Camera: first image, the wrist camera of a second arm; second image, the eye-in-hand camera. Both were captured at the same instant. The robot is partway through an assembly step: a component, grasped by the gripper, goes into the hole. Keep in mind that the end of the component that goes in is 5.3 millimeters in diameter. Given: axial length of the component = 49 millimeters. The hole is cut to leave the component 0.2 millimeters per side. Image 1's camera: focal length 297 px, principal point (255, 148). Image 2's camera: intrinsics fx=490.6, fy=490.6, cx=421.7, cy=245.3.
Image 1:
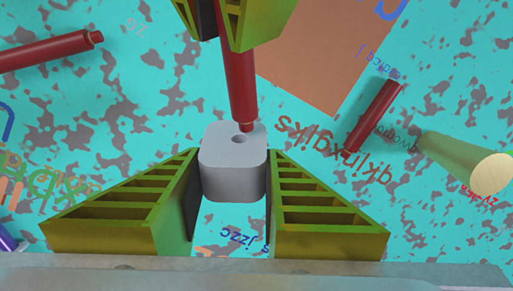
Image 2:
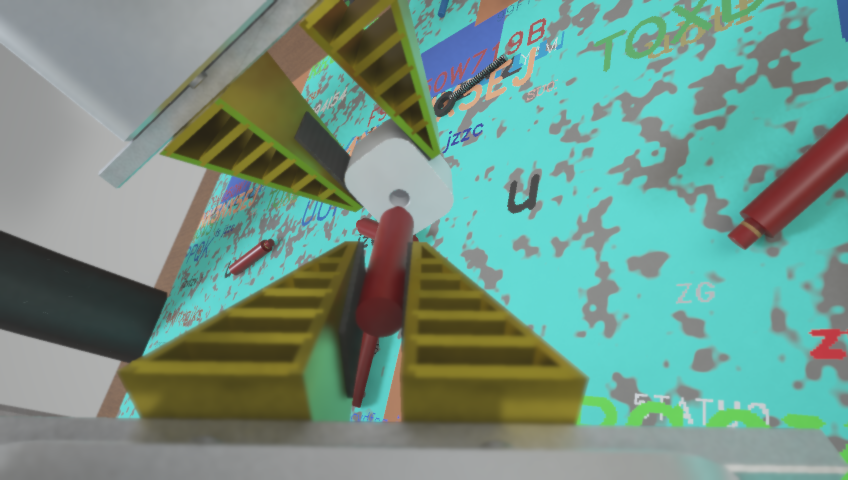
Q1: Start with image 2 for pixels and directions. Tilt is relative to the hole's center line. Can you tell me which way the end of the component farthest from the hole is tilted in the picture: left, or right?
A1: Left

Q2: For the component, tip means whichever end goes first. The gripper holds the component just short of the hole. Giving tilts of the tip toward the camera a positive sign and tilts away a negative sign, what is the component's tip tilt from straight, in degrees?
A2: -8°

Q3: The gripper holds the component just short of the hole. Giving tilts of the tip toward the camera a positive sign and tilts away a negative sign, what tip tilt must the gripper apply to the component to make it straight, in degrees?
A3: +8°

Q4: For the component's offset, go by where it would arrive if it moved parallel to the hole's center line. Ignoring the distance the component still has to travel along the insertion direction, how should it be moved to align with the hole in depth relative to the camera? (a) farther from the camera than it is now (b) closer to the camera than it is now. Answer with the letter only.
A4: b
